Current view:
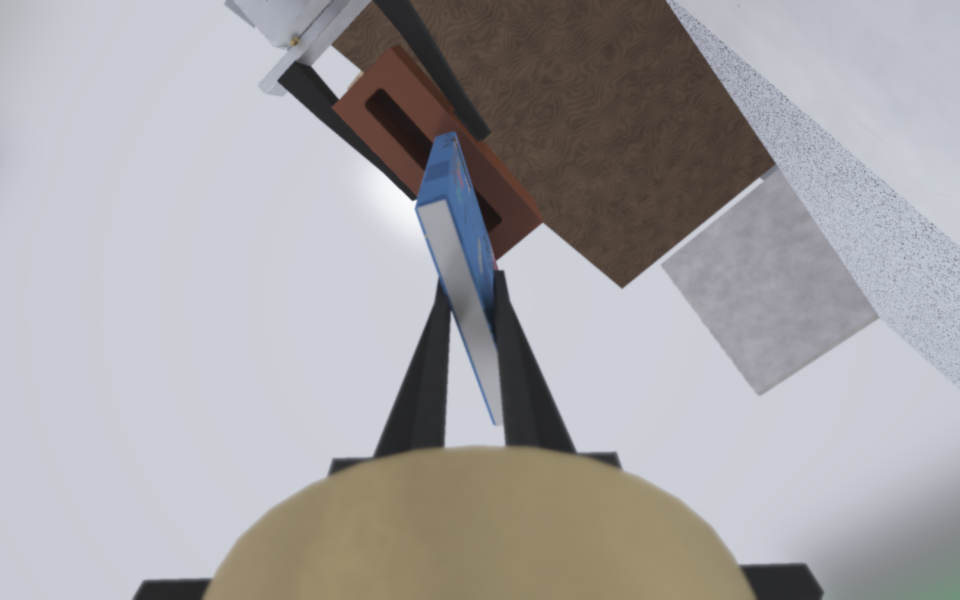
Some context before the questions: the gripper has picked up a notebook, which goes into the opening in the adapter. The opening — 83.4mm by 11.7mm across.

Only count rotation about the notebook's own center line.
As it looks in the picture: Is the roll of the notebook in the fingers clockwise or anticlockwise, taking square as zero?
anticlockwise
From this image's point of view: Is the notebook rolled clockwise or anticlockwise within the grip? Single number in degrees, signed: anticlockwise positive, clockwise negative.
16
